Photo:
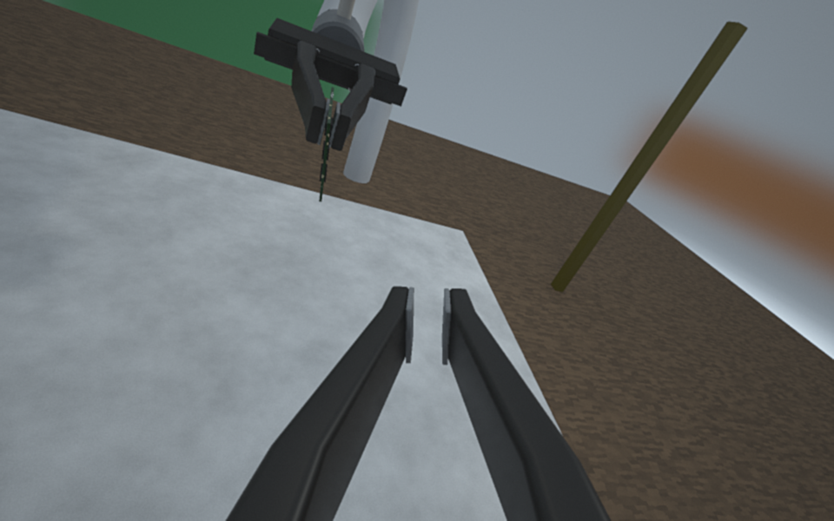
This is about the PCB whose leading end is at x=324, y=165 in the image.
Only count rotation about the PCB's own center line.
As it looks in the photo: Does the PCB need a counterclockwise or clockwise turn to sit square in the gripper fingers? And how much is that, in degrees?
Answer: 8 degrees clockwise
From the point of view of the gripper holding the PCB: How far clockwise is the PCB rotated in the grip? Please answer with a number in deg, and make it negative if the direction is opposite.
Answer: 8
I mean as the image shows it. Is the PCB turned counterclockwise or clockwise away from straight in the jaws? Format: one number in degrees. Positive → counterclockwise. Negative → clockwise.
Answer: 8
